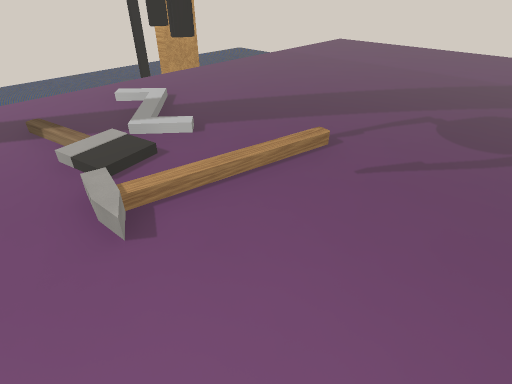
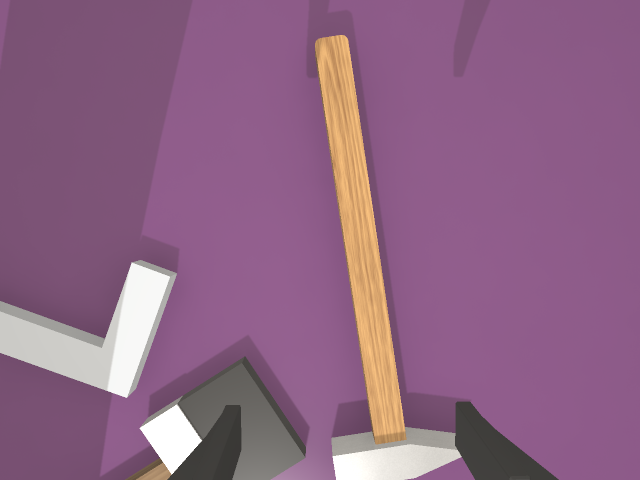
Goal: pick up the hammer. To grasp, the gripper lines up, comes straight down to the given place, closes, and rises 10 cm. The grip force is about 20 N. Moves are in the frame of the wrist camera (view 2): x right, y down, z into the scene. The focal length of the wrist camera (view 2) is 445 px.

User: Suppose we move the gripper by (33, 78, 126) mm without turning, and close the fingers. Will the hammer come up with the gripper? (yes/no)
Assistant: no

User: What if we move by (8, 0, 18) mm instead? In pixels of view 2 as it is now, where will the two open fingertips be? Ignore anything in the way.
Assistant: (272, 406) and (461, 403)

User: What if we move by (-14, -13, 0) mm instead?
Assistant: (198, 386) and (411, 383)
